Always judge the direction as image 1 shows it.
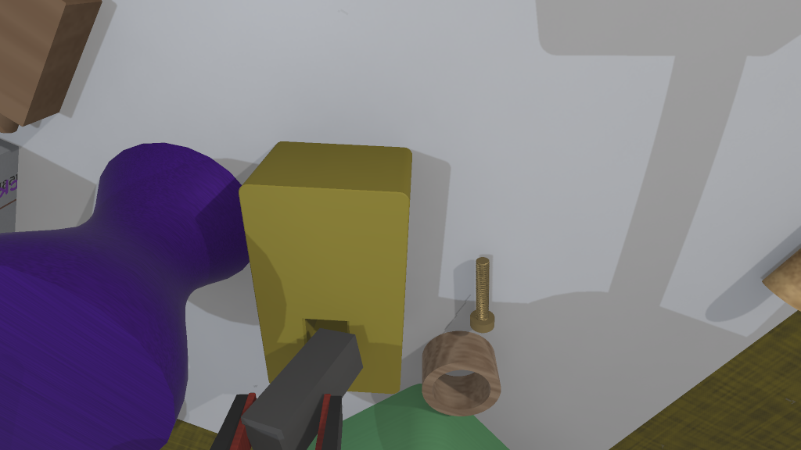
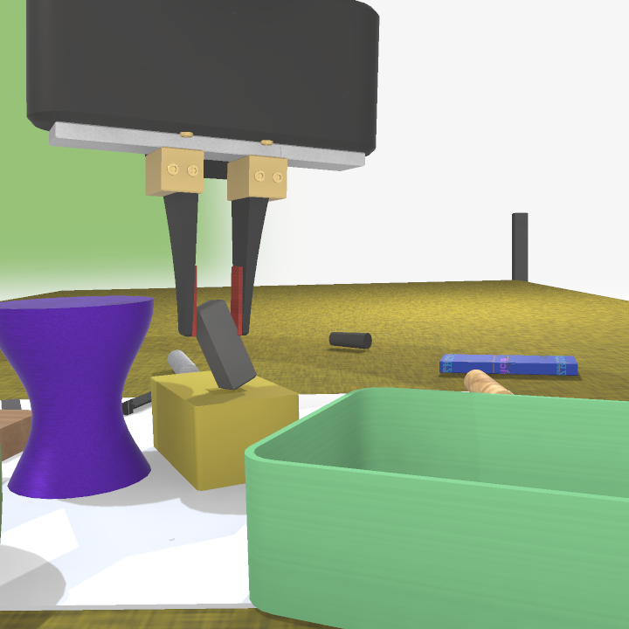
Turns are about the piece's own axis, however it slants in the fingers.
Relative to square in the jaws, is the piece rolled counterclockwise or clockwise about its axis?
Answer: counterclockwise

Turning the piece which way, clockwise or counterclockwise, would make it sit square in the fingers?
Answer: clockwise
